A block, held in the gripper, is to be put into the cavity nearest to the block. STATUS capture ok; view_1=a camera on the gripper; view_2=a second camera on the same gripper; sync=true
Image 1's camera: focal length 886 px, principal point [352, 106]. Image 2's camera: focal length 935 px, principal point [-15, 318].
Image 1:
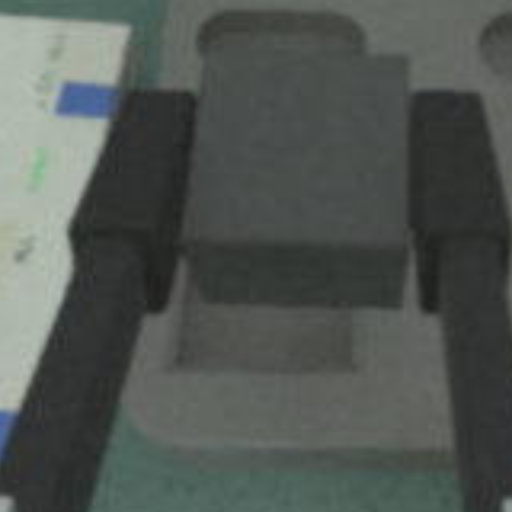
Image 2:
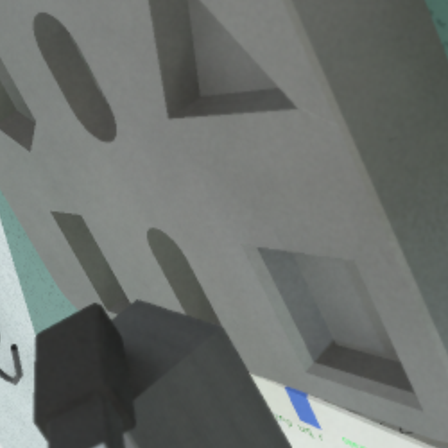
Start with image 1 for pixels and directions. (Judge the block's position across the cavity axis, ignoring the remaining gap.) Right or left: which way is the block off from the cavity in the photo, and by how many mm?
Right, 5.8 mm

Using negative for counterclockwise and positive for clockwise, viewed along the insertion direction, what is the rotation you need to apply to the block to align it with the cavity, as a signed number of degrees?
-2°

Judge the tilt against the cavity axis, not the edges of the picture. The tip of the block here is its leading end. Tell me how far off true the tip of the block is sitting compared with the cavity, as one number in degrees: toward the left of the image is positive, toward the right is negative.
-3°

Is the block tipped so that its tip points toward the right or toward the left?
Its tip points toward the right.
